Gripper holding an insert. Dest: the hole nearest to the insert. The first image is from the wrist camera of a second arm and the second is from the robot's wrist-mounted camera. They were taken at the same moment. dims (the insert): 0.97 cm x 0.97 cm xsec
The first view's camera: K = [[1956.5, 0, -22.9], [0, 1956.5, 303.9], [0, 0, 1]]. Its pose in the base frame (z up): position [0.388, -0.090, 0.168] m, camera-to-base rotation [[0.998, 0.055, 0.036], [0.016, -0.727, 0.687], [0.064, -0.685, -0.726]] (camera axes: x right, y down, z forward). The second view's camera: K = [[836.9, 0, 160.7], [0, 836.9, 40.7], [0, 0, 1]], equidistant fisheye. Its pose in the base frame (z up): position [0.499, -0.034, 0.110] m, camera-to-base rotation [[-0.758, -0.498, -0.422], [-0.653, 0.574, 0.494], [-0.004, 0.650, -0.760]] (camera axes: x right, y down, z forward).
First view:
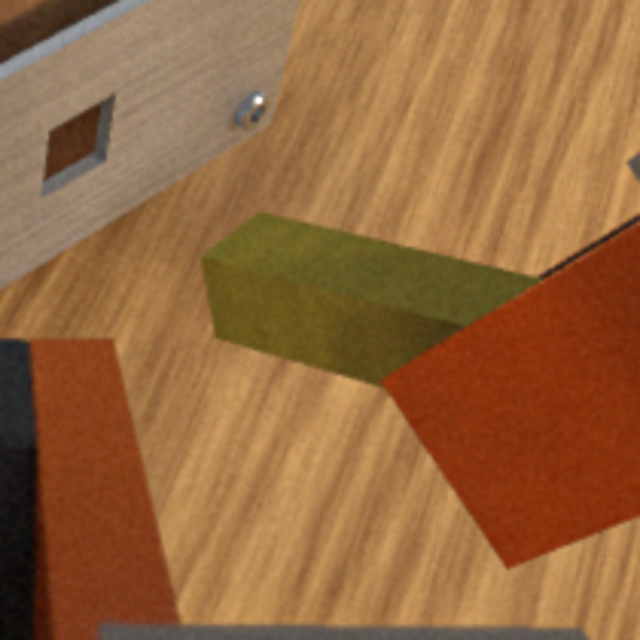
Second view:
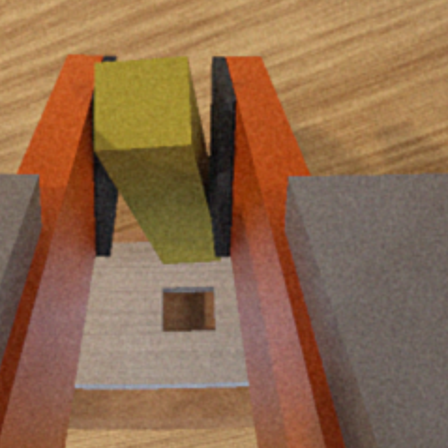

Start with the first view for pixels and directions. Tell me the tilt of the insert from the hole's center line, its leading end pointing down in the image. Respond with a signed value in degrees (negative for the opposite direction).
+18

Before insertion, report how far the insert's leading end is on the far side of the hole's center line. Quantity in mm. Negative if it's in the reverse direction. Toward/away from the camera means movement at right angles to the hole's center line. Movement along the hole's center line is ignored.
-0.5

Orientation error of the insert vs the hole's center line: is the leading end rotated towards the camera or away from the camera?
Away

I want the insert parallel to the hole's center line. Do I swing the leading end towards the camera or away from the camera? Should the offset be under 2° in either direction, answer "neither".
Towards

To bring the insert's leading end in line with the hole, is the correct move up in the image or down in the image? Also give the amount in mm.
Up, 0.5 mm
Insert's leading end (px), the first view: [237, 274]
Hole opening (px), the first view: [78, 146]
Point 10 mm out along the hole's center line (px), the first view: [144, 196]
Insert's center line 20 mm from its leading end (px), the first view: [404, 319]
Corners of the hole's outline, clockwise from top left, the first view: [49, 130], [116, 92], [105, 161], [40, 199]
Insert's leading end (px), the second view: [191, 234]
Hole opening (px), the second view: [188, 308]
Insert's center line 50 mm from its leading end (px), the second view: [152, 131]
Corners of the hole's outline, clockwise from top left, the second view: [162, 287], [214, 286], [215, 330], [162, 331]
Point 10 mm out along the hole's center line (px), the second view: [187, 280]
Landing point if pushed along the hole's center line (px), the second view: [192, 308]
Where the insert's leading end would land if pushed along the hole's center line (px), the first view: [73, 148]

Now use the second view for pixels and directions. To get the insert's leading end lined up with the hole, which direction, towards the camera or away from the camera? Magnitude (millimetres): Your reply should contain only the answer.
0.0 mm
